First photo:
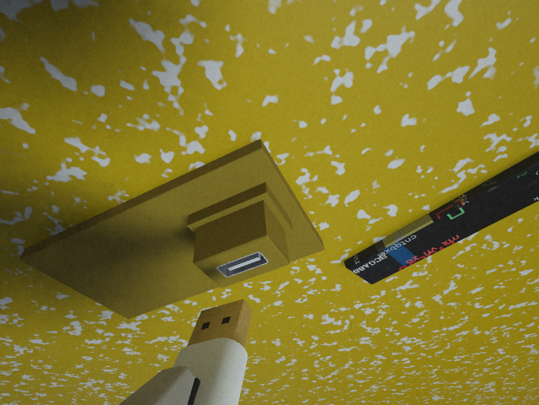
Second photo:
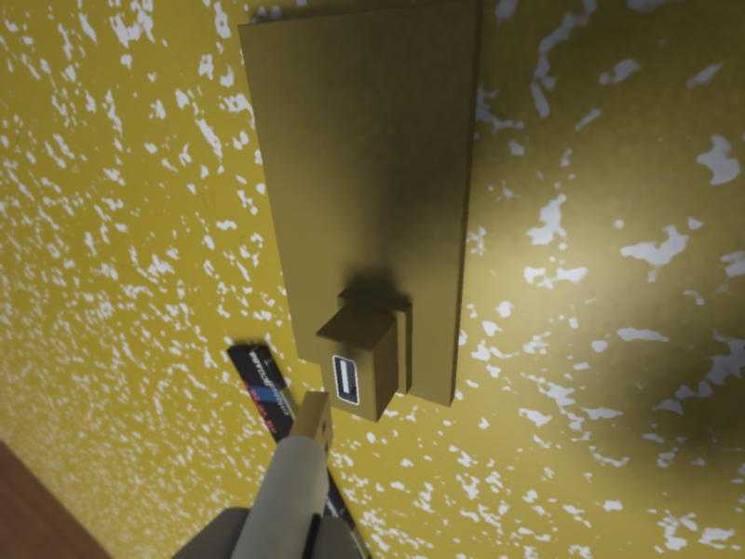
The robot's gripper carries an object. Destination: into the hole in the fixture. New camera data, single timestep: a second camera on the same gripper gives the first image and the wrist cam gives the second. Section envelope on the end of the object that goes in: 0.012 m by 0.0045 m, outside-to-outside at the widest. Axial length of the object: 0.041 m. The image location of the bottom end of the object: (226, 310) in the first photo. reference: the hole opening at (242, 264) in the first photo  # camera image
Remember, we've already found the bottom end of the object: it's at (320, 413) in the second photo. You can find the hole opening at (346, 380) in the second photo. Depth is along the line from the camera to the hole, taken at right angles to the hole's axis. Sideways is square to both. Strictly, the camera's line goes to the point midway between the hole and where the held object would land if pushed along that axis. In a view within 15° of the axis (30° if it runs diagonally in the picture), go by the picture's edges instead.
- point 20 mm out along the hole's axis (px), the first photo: (244, 338)

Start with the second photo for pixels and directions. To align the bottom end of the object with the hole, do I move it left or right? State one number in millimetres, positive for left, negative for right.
0.0
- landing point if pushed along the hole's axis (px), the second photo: (353, 371)
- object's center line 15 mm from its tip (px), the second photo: (298, 482)

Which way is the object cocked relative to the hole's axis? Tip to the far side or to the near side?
far side

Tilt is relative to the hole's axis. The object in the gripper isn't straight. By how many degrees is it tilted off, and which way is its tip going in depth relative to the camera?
13.5°, tip away from the camera
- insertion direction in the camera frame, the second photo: [0.46, -0.46, 0.76]
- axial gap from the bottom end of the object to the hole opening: 13.1 mm

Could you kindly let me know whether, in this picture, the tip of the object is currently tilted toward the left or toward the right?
The tip is tilted toward the left.
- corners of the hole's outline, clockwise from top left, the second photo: (333, 355), (354, 362), (358, 404), (339, 397)

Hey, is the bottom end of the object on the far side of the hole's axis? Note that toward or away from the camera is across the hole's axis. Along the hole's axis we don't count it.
no

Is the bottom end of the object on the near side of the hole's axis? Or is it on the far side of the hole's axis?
near side
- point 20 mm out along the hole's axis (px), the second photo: (293, 448)
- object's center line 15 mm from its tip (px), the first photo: (208, 367)
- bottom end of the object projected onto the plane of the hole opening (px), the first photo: (227, 265)
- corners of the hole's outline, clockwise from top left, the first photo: (216, 267), (259, 252), (267, 262), (227, 276)
